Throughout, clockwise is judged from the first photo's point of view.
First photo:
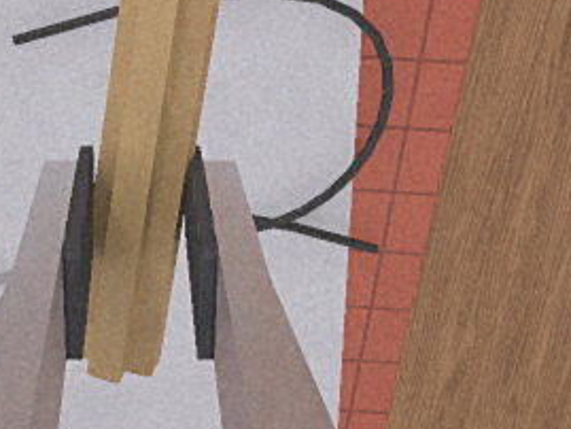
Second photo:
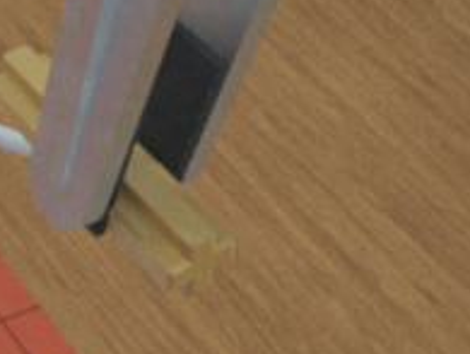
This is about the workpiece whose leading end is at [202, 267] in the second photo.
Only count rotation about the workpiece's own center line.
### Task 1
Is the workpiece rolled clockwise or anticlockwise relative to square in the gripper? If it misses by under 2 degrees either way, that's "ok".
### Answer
clockwise
